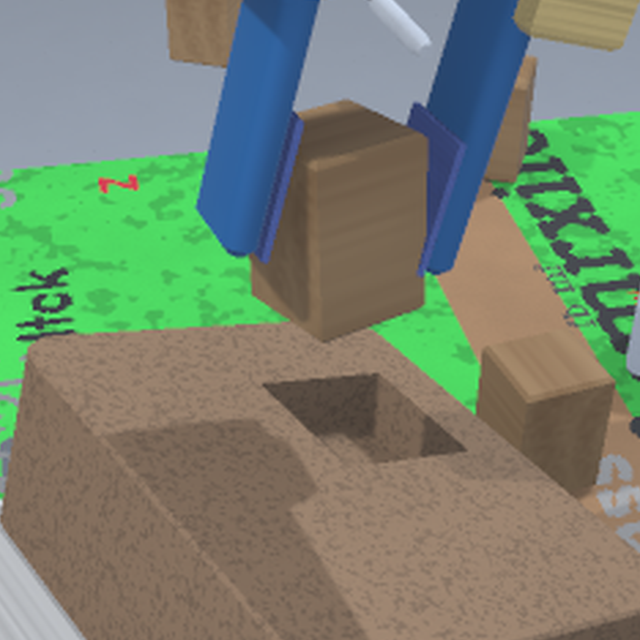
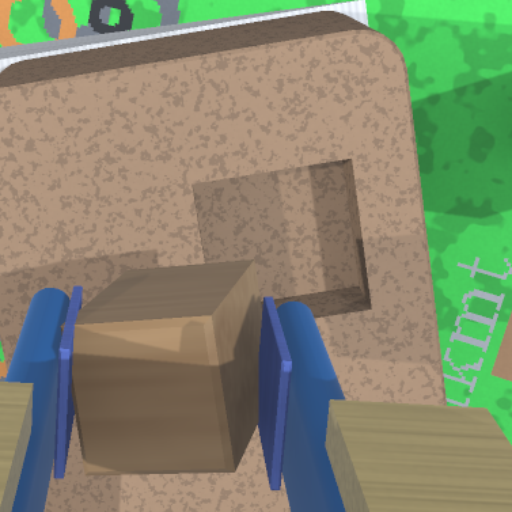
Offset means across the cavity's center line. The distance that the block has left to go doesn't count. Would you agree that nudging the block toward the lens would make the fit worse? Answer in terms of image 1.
Yes
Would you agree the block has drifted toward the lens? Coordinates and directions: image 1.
Yes
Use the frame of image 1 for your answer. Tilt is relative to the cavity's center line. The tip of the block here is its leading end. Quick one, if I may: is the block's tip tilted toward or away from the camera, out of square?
Away
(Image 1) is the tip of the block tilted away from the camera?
yes
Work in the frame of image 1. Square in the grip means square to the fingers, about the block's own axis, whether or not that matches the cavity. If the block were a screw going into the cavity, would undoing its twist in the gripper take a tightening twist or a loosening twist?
It would take a tightening twist of 12.7 degrees.
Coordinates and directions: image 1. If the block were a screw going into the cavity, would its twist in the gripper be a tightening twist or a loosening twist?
It would be a loosening twist of 12.7 degrees.
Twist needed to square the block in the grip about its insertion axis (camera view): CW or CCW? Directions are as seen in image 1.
CW
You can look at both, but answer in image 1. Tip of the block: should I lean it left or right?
Left.
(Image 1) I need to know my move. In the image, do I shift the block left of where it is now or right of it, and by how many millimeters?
Right of it, 9.8 mm
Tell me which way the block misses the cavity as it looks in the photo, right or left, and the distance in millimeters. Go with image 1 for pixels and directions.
Left, 9.8 millimeters
